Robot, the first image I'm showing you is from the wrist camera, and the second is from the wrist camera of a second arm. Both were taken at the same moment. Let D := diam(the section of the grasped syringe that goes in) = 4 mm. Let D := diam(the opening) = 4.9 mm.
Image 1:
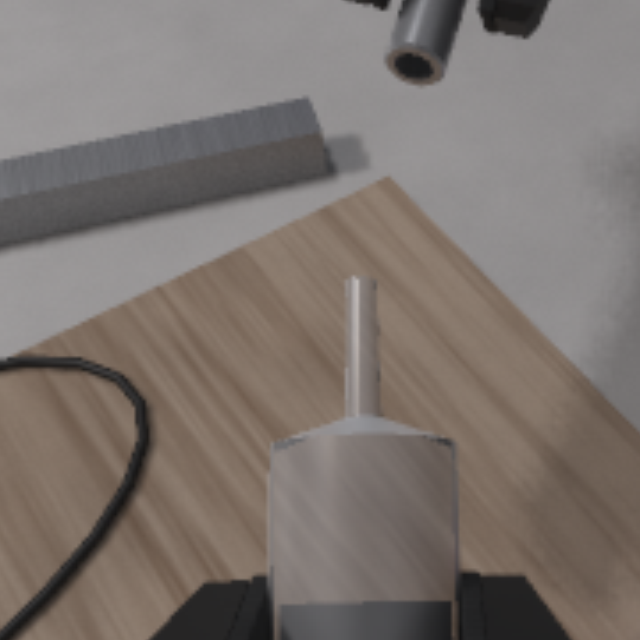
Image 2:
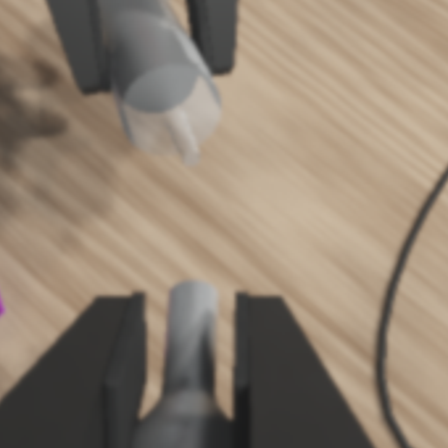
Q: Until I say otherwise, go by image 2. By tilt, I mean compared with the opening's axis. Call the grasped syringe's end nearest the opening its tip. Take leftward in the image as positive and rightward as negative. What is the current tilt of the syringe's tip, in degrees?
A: -14°
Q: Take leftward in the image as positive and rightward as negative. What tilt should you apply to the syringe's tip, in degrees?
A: 14°
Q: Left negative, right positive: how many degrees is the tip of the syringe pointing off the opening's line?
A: 14°
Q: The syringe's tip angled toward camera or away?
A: toward
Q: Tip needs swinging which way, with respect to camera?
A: Away from the camera.
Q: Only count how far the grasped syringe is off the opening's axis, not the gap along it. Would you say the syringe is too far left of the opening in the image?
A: Yes
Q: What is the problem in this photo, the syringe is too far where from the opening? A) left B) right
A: A
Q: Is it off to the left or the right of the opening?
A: left
